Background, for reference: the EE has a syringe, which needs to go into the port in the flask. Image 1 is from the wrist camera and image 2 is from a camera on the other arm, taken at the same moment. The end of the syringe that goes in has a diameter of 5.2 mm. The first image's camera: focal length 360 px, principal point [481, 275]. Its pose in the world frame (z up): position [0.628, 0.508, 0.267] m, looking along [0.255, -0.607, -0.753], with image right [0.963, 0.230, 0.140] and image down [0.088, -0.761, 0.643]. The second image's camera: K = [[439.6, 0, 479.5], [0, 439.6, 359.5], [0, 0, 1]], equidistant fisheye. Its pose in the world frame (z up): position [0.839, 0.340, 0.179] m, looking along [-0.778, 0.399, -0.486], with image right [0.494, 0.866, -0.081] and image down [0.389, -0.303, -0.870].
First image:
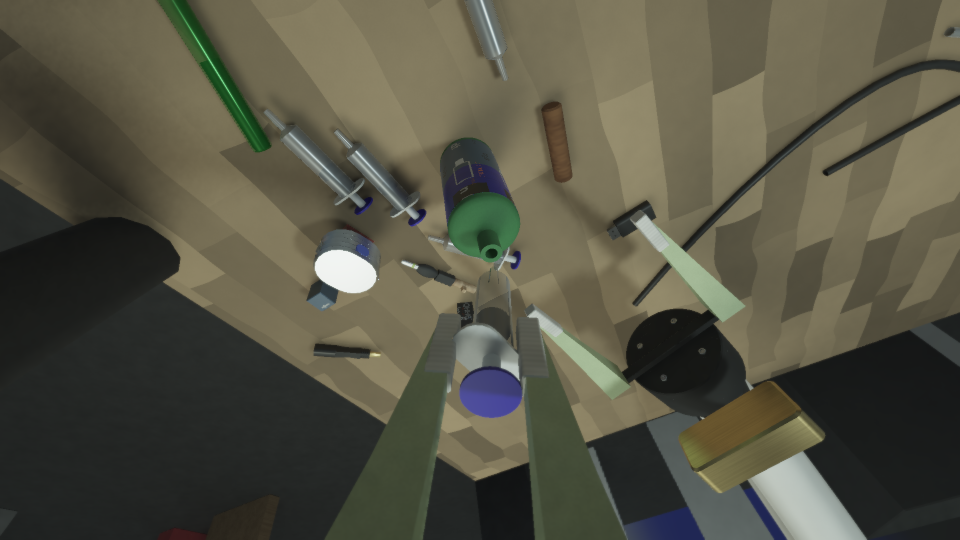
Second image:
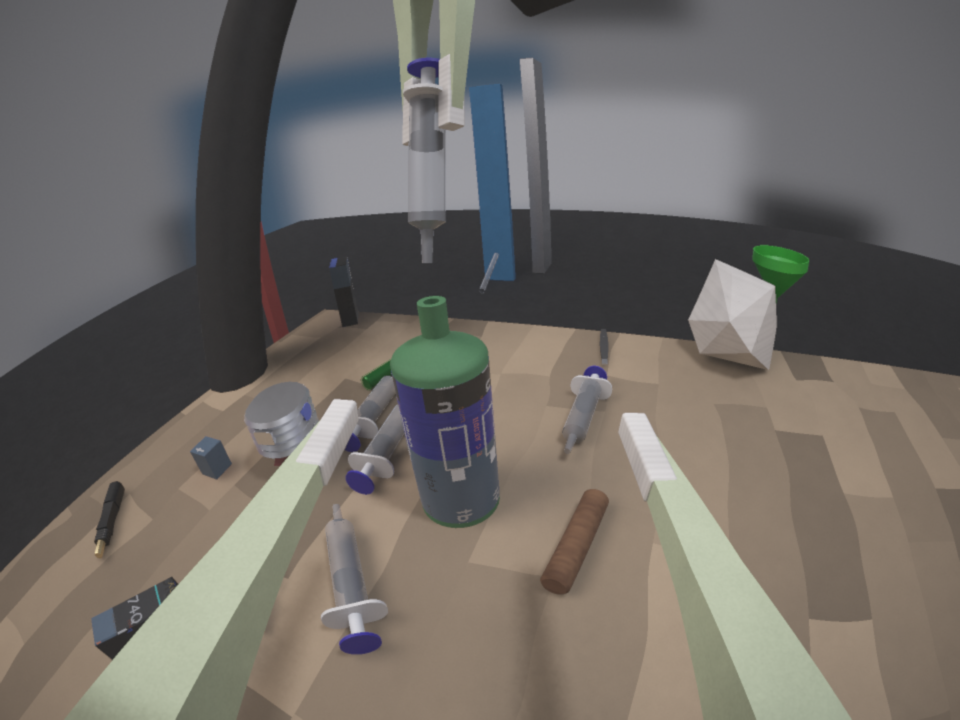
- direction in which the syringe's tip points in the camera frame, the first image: [0.04, -0.43, 0.90]
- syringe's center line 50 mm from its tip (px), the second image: [427, 142]
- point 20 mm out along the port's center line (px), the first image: [498, 277]
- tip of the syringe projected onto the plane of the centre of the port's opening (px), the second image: [432, 299]
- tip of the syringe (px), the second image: [427, 262]
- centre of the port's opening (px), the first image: [491, 253]
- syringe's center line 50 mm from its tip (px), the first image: [492, 325]
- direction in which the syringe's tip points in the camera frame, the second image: [0.01, 0.98, 0.19]
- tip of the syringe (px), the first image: [493, 270]
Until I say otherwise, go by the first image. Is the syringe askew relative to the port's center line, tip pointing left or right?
right
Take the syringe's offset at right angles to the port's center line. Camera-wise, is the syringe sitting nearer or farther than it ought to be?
nearer
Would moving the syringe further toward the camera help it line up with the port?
No
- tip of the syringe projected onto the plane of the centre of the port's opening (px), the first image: [488, 251]
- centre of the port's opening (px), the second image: [431, 301]
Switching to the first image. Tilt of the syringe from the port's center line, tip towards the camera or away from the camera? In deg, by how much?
away, 17°
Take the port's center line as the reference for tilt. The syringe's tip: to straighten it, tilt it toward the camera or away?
Toward, by 17°.
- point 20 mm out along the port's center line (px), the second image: [425, 254]
